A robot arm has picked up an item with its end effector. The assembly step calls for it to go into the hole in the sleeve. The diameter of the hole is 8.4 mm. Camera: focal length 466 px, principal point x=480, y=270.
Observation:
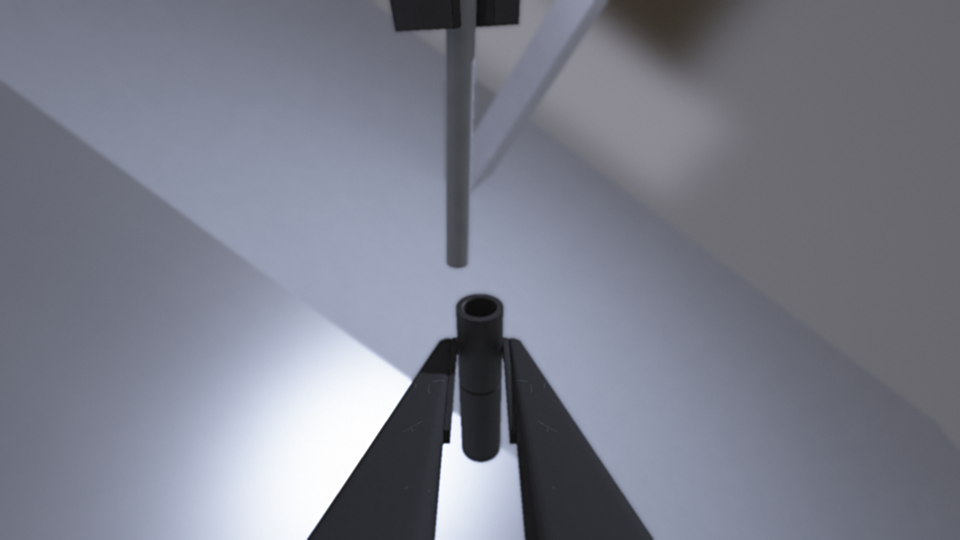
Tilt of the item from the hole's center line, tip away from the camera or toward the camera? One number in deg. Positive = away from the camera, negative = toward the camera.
0
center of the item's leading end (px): x=457, y=263
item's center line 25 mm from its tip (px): x=458, y=181
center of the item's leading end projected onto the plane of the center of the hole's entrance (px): x=457, y=265
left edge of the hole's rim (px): x=463, y=307
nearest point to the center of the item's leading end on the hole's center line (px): x=479, y=305
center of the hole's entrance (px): x=479, y=306
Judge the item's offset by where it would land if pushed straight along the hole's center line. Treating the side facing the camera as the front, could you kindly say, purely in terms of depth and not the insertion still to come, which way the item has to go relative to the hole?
Toward the front
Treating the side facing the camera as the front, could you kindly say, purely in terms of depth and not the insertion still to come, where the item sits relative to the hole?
Behind it
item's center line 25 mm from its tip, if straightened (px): x=454, y=181
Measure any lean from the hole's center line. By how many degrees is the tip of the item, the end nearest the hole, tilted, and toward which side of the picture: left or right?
2° to the left
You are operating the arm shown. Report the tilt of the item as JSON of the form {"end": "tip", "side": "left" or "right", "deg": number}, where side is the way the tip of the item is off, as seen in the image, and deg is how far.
{"end": "tip", "side": "left", "deg": 2}
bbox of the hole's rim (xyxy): [463, 297, 496, 316]
